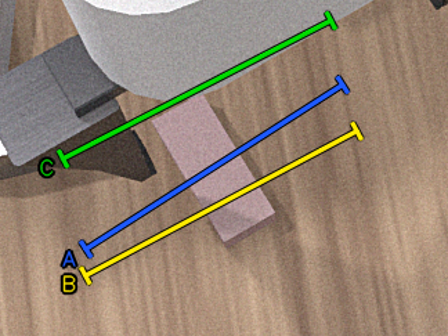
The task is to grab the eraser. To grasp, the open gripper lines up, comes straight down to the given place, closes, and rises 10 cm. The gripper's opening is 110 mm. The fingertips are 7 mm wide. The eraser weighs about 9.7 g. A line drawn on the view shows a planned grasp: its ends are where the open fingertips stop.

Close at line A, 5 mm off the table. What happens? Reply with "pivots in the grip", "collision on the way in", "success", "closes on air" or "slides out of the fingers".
success
